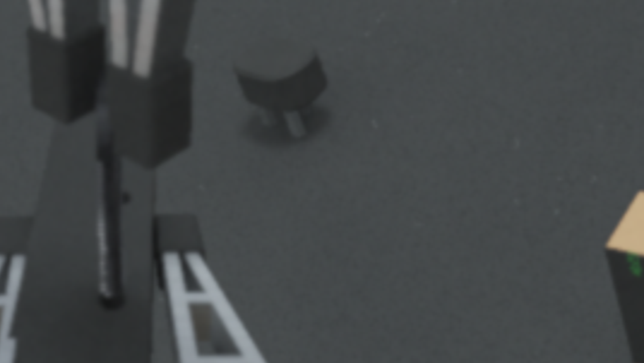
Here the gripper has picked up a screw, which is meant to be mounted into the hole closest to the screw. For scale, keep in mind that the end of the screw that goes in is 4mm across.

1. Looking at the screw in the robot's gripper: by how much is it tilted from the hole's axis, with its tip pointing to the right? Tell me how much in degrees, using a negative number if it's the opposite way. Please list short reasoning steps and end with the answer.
Tip at (112, 288)
20 mm back along its center line: (109, 190)
If it were straight, that would be at (109, 190)
The difference has a component of 0.0 px to the right
At about 6.33 px/mm, that's 0.0 / 6.33 = 0.0 mm
Its back end leans asin(0.0 / 20) = 0° that way
Final answer: 0

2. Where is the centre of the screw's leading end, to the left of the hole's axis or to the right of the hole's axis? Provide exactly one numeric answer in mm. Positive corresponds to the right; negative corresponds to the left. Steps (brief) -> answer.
Tip at (112, 288), hole at (112, 299)
Gap along the axis ≈ 2.4 mm
Pushed straight in, it lands at (112, 299)
Its miss has a component of 0.1 px to the right
Scale that way ≈ 5.92 px/mm
Offset = 0.1 / 5.92 = 0.0 mm
Final answer: 0.0

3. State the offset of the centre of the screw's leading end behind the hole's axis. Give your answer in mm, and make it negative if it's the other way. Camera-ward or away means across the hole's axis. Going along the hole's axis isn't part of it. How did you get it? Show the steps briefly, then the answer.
Tip at (112, 288), hole at (112, 299)
Gap along the axis ≈ 2.4 mm
Pushed straight in, it lands at (112, 299)
Its miss has a component of 0.0 px toward the viewer
Scale that way ≈ 4.23 px/mm
Offset = 0.0 / 4.23 = 0.0 mm
Final answer: 0.0
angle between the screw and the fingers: 0 degrees
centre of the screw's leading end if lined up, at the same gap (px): (111, 288)
